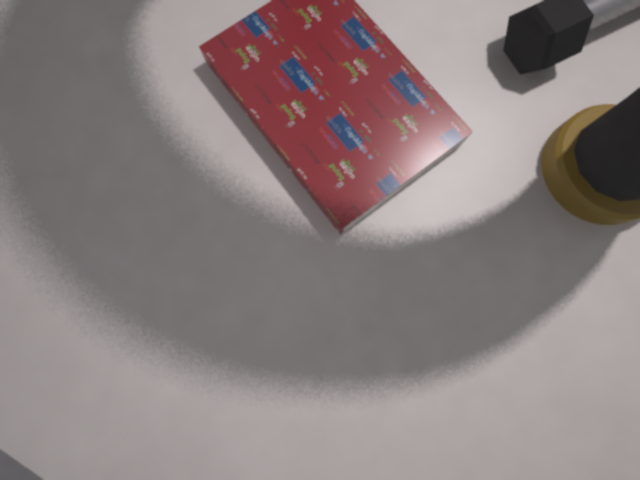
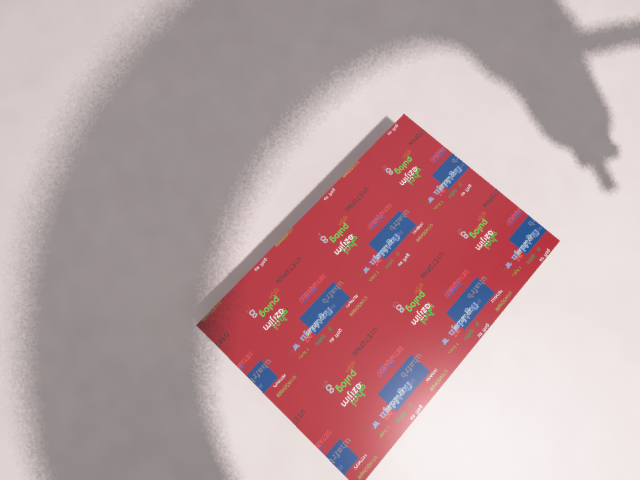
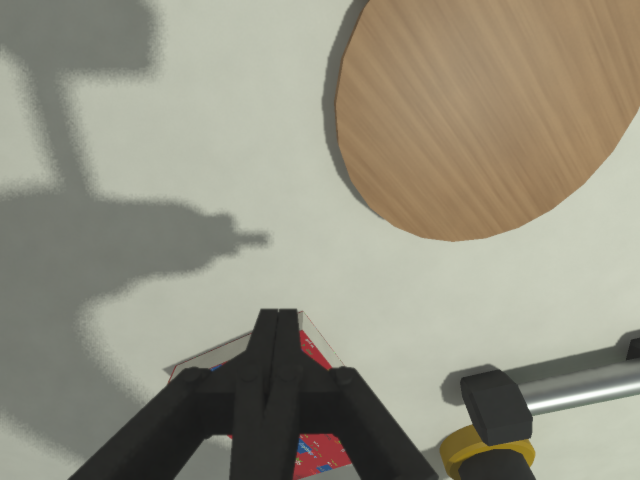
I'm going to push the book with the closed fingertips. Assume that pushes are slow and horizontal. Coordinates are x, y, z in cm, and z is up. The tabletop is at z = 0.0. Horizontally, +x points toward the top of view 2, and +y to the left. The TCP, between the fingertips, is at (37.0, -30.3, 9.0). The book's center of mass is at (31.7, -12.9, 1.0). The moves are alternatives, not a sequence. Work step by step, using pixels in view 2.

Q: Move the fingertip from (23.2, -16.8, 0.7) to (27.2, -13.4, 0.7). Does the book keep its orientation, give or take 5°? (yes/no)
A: Center of mass: (380, 283)
Path: (454, 435) to (390, 361)
Looking along the push, its line passes 2.6 cm left of the center of mass.
Pushing on the left turns it clockwise.
Answer: no

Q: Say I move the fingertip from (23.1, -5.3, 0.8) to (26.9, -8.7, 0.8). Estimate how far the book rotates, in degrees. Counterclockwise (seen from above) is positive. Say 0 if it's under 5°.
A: Center of mass: (380, 283)
Path: (248, 439) to (309, 367)
The line of the push goes through the center of mass.
That leaves almost no lever to turn it.
Answer: 0
